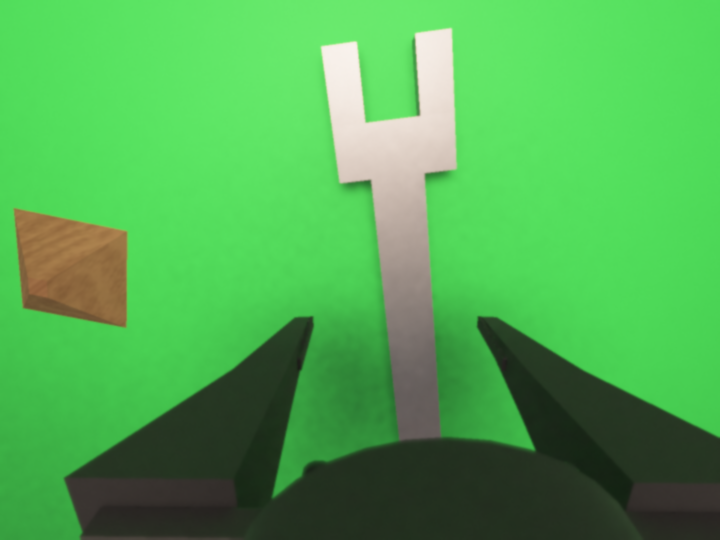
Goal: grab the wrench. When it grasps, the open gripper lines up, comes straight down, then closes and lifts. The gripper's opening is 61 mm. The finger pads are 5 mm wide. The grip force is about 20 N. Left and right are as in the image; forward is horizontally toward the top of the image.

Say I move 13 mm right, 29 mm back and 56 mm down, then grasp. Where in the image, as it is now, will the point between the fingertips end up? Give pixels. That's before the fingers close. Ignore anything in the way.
[411, 321]

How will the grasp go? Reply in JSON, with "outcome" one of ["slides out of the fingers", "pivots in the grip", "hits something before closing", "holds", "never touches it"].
{"outcome": "holds"}

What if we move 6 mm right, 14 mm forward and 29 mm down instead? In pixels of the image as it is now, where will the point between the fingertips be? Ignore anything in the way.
[404, 261]

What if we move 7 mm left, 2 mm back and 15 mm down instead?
[374, 309]

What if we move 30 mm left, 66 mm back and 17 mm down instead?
[325, 429]

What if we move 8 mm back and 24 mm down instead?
[390, 311]

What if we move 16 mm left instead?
[352, 320]

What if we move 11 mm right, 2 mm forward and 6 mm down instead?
[422, 309]
